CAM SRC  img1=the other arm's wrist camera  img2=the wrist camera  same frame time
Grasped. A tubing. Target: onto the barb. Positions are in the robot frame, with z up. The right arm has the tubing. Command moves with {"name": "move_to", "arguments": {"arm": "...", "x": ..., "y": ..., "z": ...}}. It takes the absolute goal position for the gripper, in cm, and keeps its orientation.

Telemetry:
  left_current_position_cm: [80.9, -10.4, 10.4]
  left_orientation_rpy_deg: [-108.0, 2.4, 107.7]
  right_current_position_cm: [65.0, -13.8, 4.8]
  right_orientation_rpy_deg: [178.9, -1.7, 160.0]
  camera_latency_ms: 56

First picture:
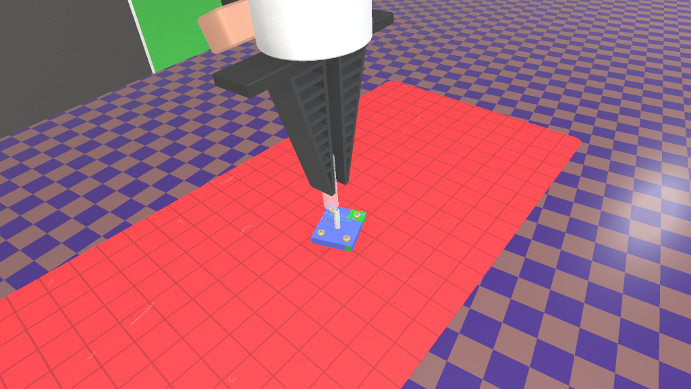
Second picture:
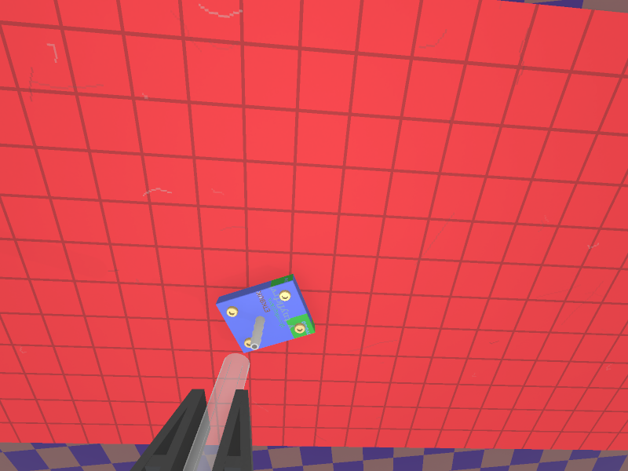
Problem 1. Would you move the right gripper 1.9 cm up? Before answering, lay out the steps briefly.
Now at [65.0, -13.8, 4.8]
Move by [0.0, 0.0, 1.9]
x: 65.0 + 0.0 = 65.0
y: -13.8 + 0.0 = -13.8
z: 4.8 + 1.9 = 6.7
So: {"name": "move_to", "arguments": {"arm": "right", "x": 65.0, "y": -13.8, "z": 6.7}}
